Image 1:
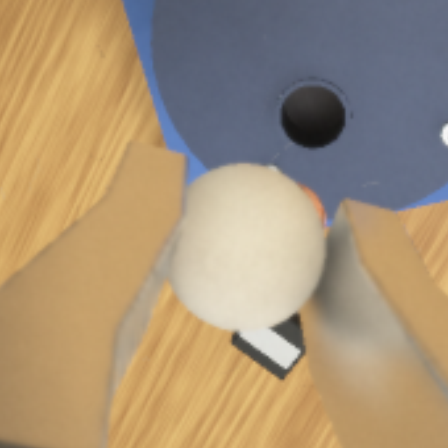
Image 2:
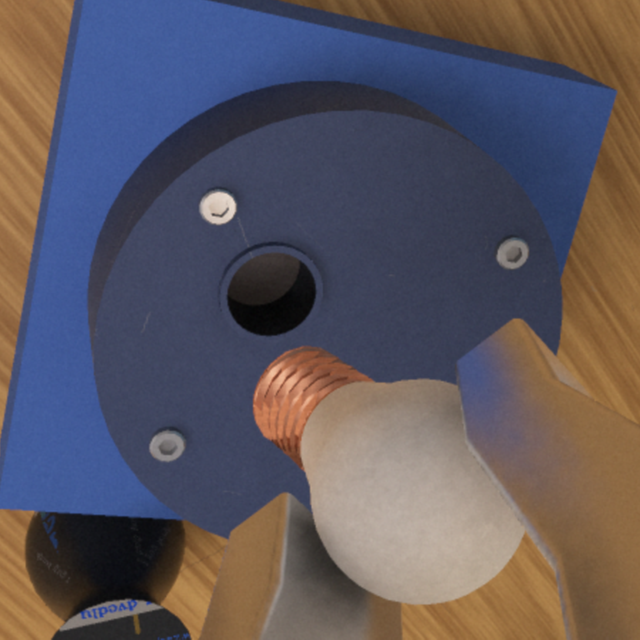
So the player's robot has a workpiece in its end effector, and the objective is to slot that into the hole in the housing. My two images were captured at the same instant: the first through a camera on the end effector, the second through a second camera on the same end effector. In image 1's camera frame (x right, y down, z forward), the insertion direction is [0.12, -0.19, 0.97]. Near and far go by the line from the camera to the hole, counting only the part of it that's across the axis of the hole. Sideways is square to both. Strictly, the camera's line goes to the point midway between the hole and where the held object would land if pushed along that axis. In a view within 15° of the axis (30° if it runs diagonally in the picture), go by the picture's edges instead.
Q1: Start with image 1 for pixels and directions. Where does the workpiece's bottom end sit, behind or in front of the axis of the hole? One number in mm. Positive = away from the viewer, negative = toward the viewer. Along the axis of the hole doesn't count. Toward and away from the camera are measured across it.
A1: 7
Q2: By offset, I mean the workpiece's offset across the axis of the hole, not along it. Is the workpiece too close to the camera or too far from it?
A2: Too far
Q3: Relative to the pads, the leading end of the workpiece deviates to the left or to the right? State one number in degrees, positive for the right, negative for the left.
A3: 25.5
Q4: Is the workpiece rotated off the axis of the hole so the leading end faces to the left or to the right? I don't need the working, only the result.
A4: Right
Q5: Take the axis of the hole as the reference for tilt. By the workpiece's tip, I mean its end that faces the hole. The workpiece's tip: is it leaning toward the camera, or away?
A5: away
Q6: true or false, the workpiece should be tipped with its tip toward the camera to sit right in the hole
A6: true
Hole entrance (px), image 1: x=312, y=117
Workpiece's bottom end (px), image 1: x=289, y=218
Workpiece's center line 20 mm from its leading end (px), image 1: x=260, y=236
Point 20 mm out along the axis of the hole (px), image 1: x=308, y=141
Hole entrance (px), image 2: x=272, y=294
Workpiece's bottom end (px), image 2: x=298, y=394
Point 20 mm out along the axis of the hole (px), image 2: x=295, y=343
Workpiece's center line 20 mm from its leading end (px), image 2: x=377, y=455
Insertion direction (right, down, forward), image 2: [-0.30, -0.34, 0.89]
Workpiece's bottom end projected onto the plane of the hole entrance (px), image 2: x=241, y=268
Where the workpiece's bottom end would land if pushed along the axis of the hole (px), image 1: x=303, y=145
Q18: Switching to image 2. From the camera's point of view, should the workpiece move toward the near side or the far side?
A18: Toward the far side.
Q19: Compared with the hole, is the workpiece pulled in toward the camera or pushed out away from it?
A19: Pulled in
